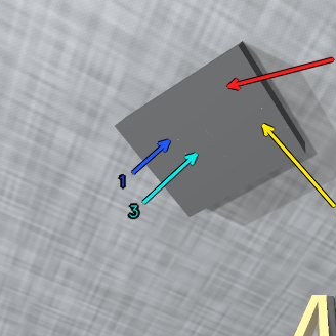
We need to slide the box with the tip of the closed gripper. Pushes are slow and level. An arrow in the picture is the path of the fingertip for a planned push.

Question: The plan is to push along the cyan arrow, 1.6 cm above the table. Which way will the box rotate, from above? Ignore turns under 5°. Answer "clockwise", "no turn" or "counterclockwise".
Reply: no turn
